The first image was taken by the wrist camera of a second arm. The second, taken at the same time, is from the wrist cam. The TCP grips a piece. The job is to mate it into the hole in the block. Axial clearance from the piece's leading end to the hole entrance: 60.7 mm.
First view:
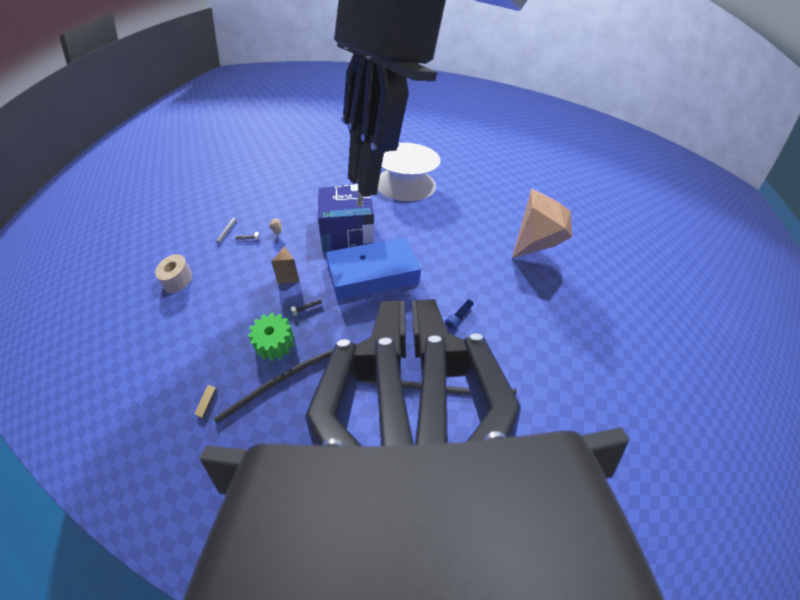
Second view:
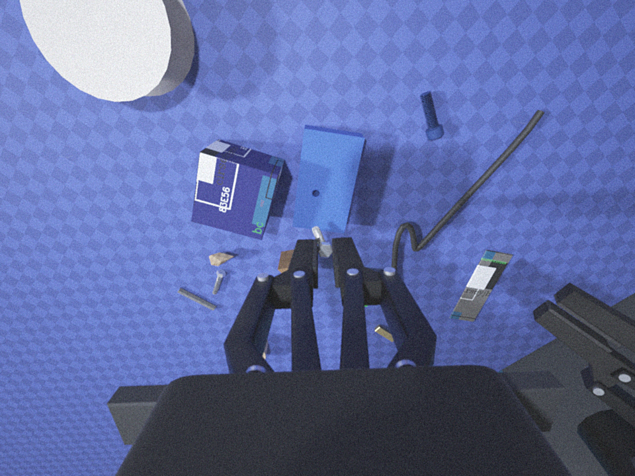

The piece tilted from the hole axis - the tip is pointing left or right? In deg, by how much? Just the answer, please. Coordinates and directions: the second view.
left, 11 deg
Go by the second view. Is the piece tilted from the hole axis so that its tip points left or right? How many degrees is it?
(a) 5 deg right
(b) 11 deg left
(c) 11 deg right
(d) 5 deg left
b
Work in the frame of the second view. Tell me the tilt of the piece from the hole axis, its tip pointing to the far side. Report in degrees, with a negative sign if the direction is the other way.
2
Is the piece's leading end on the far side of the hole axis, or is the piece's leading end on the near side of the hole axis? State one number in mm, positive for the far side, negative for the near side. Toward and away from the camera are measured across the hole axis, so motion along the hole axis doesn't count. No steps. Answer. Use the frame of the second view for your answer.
1
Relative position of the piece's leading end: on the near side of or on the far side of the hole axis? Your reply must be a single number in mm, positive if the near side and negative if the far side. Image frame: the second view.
-1
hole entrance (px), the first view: (362, 256)
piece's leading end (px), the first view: (359, 205)
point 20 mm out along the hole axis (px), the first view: (362, 241)
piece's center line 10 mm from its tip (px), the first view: (360, 196)
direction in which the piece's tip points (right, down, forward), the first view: [-0.16, 0.48, 0.86]
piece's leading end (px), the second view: (315, 229)
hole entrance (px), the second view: (315, 193)
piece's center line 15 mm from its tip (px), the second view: (320, 240)
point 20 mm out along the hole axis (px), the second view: (315, 203)
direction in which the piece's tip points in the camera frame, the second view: [-0.19, -0.44, 0.88]
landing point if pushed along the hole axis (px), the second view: (316, 195)
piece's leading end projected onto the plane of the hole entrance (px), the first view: (361, 257)
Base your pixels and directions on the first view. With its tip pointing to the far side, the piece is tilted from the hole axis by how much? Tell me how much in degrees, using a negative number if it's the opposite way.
10
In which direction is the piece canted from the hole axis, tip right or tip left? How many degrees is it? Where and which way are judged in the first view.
left, 5 deg
